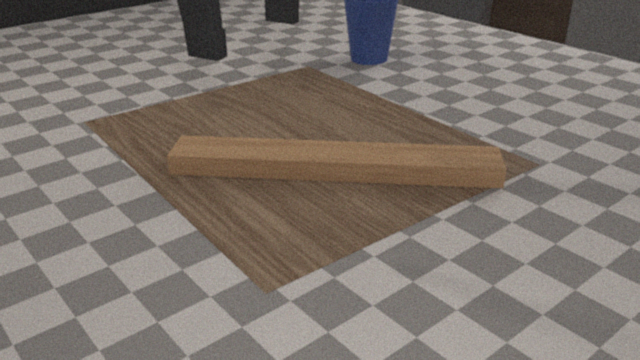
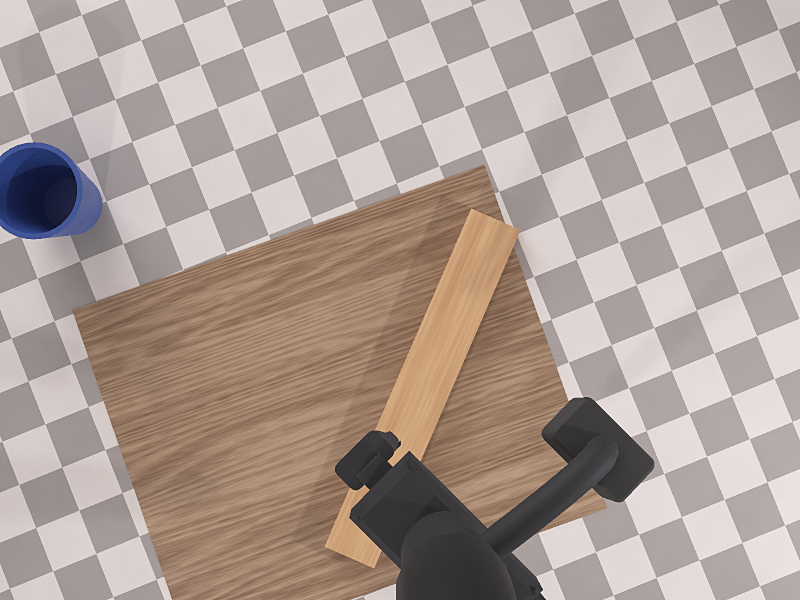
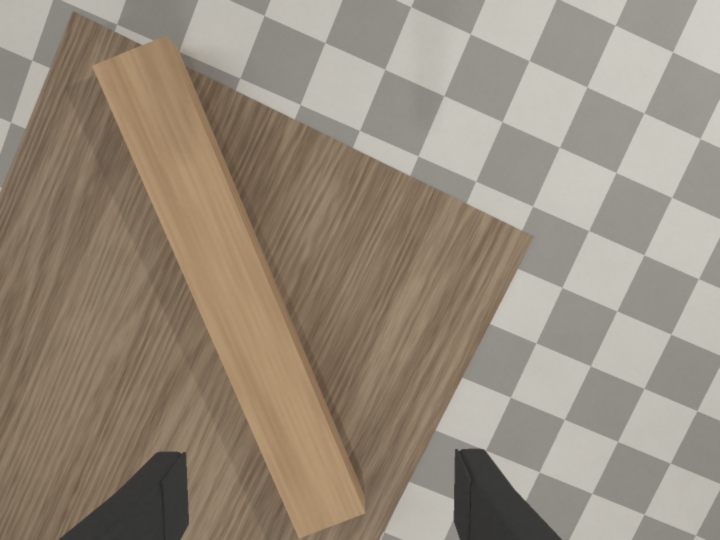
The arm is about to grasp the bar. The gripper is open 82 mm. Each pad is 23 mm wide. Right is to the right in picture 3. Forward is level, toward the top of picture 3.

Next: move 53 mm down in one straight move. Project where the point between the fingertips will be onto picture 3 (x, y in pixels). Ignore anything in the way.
(329, 417)

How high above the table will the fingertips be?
62 mm

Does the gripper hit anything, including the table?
No

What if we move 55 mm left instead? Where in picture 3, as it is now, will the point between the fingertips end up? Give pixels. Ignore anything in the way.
(143, 487)

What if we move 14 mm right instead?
(368, 486)
